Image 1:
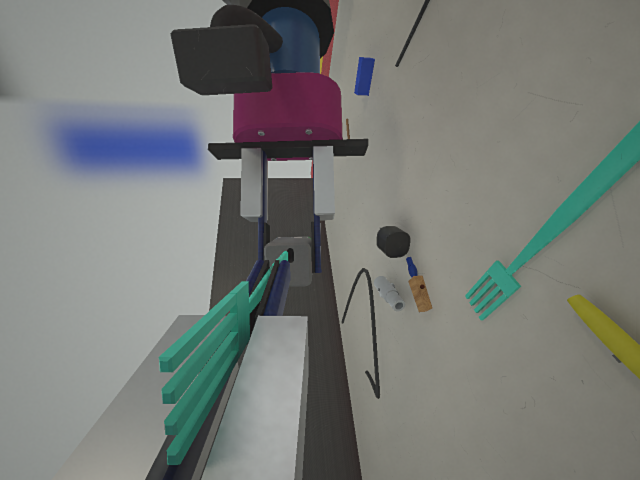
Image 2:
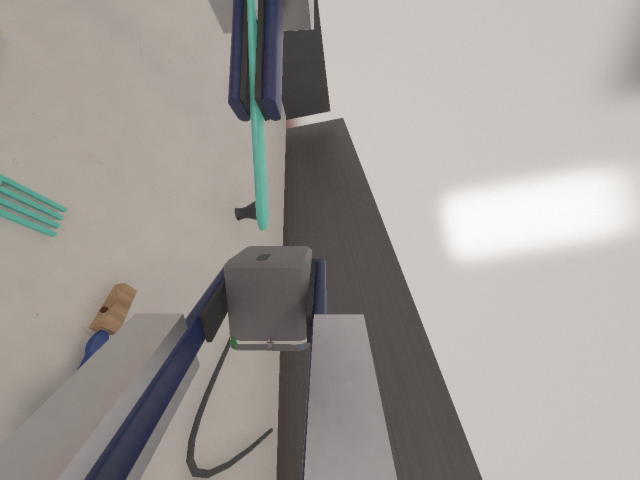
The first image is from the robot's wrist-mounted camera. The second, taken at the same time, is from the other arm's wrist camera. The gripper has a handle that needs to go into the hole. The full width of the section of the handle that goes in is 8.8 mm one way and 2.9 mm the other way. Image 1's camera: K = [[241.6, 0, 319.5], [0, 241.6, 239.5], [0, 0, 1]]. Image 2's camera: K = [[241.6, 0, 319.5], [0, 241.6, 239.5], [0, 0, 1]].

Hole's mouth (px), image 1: x=290, y=255
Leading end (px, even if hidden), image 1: x=286, y=256
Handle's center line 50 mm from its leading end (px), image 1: x=269, y=278
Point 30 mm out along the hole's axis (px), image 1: x=283, y=265
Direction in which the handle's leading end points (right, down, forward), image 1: [0.01, -0.13, 0.99]
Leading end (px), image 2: x=263, y=229
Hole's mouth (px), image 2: x=263, y=257
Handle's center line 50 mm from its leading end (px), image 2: x=255, y=89
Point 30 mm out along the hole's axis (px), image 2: x=259, y=181
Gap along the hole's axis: 11.6 mm
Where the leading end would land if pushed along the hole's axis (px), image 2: x=264, y=258
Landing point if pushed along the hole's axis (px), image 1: x=289, y=253

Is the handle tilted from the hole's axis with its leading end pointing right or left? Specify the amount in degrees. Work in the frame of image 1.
0°

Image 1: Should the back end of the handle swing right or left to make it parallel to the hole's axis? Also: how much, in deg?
0°

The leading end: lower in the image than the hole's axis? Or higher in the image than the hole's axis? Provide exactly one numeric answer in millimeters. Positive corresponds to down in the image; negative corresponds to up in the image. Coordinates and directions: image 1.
-1.6

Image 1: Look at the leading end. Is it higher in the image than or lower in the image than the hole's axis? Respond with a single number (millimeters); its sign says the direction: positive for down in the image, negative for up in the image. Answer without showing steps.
-1.6
